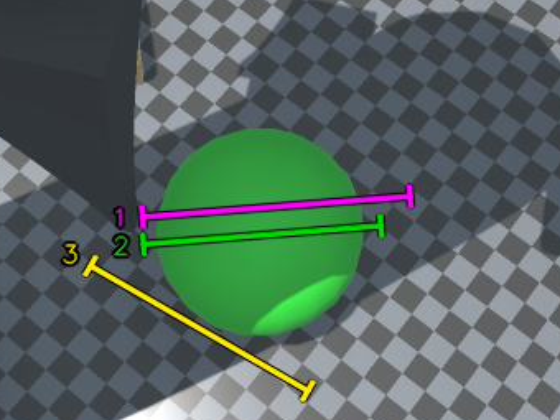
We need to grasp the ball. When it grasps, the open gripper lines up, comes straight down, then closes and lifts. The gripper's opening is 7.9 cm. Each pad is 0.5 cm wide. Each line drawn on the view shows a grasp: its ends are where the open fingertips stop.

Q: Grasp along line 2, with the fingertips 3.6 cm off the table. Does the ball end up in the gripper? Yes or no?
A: Yes
